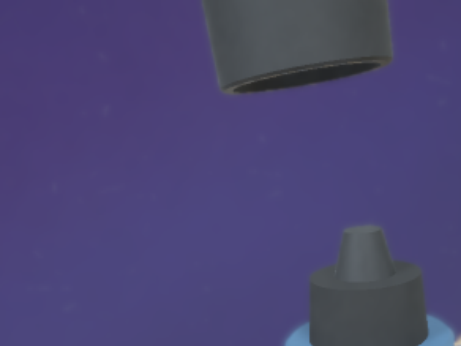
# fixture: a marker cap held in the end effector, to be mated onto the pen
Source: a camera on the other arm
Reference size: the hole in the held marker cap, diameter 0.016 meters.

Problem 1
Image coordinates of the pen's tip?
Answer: [362, 229]
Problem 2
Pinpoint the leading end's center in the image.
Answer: [306, 78]
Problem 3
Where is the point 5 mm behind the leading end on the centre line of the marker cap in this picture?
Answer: [298, 24]
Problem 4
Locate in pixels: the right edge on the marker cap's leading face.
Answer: [393, 62]
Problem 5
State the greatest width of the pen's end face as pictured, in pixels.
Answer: 39
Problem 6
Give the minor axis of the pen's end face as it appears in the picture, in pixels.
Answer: 8
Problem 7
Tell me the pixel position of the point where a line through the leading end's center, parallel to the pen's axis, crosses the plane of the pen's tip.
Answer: [319, 228]
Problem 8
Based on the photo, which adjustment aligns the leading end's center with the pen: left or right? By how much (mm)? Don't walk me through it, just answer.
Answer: 5 mm right
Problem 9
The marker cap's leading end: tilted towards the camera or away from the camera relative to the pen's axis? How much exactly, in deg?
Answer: 3° towards
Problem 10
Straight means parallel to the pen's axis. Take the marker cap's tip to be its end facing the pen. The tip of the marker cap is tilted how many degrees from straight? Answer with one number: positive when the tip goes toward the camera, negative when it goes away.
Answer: +3°
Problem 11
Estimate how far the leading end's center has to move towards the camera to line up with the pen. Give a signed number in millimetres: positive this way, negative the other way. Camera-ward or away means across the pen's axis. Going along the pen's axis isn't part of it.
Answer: 3
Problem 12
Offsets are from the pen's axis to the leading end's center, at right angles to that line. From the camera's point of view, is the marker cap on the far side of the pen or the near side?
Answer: The far side
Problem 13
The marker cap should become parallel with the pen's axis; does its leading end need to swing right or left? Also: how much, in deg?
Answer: 4° left
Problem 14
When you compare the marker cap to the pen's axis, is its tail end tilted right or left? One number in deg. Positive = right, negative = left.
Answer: -4
